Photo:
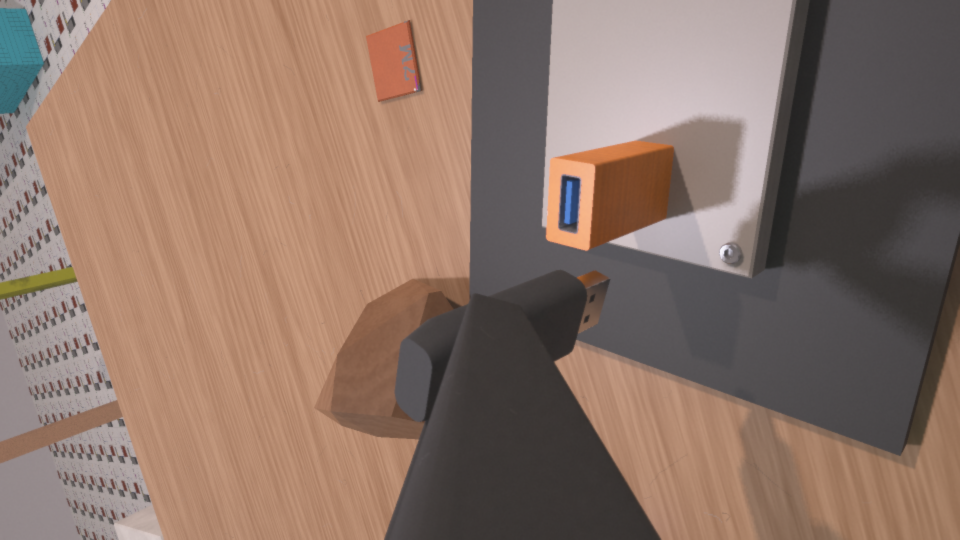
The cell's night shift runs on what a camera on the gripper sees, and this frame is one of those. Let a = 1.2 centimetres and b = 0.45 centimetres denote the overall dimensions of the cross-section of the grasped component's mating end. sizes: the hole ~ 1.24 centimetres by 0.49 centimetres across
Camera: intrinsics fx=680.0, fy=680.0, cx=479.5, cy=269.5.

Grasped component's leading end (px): [596, 297]
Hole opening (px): [569, 204]
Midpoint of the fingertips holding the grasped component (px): [474, 352]
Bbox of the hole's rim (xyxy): [559, 174, 580, 233]
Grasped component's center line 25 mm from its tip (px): [522, 330]
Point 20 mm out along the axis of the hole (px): [512, 221]
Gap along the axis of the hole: 0.3 mm
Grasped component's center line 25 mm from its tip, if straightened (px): [527, 331]
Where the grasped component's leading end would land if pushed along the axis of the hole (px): [597, 296]
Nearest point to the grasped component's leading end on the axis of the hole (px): [568, 204]
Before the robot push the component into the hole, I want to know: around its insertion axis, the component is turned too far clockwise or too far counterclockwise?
Too far clockwise
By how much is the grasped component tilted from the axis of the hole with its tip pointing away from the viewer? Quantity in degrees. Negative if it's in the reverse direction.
-3
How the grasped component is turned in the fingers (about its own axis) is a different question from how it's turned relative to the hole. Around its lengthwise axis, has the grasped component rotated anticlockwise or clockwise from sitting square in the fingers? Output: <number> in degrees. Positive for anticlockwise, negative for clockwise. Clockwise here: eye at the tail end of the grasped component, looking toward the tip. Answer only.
9
